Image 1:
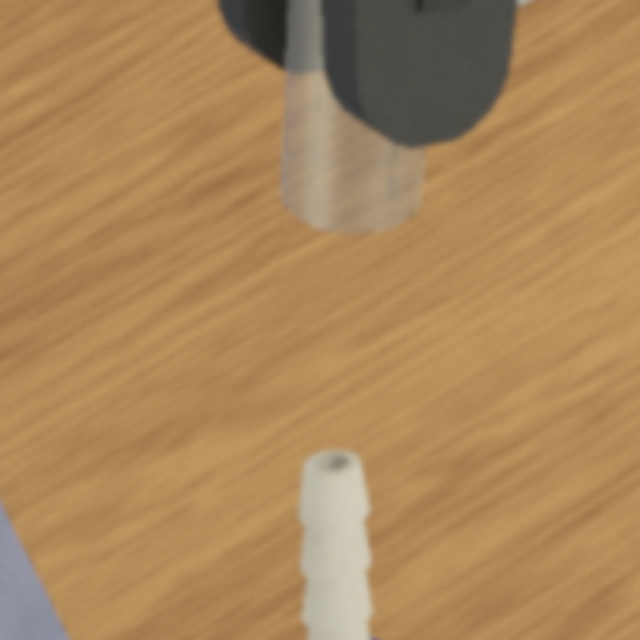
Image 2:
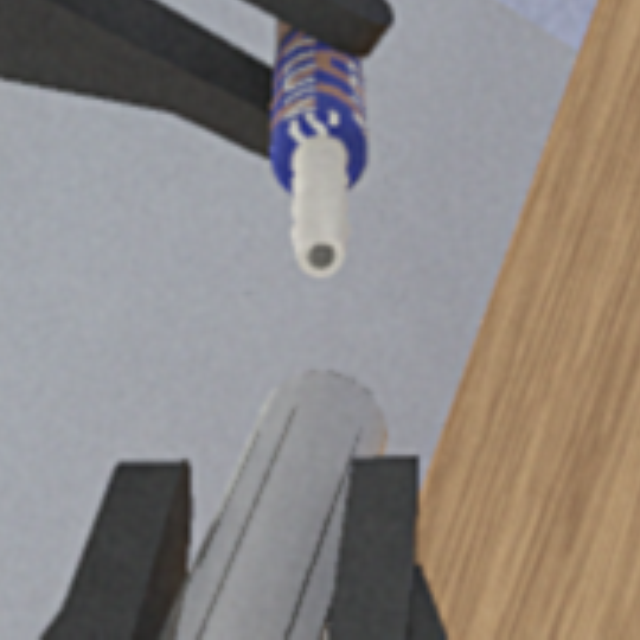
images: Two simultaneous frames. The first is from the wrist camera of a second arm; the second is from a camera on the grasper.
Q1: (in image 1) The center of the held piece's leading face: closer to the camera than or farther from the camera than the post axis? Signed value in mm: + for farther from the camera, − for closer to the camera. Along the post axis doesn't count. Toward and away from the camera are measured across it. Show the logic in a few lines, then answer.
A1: Image 1: leading end at (351, 199), post at (332, 462)
Image 2: leading end at (324, 427), post at (321, 256)
Let g be the gap along the axis, d the offset away from image 1's camera, and s the offset to the right in image 1
s ≈ 1.8 mm
In image 1 it looks 16.2 mm out along the axis: 0.89 g + 0.45 d = 16.2
In image 2 it looks 0.0 mm across the axis (right is positive): 0.88 d - 0.47 s = 0.0
Solving: g = 17.7 mm, d = 1.0 mm
Final answer: 1.0
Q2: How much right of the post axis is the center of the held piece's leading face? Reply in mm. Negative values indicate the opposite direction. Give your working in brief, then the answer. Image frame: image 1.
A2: Leading end at (351, 199), post at (332, 462)
Gap along the axis ≈ 17.6 mm
Pushed straight on, it lands at (359, 453)
Its miss has a component of 27.3 px right
Scale that way ≈ 15.53 px/mm
Offset = 27.3 / 15.53 = 1.8 mm
Final answer: 1.8
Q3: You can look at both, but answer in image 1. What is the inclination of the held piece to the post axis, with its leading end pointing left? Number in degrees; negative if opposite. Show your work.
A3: Leading end at (351, 199)
10 mm back along its center line: (360, 58)
If it were straight, that would be at (346, 45)
The difference has a component of 13.5 px right
At about 16.52 px/mm, that's 13.5 / 16.52 = 0.8 mm
Its back end leans asin(0.8 / 10) = 5° that way, so its leading end points left
Final answer: 5
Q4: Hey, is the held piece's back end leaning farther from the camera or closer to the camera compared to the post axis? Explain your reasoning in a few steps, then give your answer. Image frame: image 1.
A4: If it were straight, the held piece would be seen about 73° from end-on
It's seen about 59° from end-on
Its back end leans 73 - 59 = 14° closer to the camera, so its leading end points farther from the camera
Final answer: closer
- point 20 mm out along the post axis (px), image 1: (321, 169)
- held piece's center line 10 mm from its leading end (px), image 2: (285, 527)
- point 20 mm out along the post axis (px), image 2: (323, 423)
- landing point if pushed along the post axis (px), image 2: (322, 279)
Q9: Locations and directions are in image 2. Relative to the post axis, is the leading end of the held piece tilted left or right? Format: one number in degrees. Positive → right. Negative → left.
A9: 14
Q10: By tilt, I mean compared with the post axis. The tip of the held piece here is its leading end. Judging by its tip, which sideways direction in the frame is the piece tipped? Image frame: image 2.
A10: Right
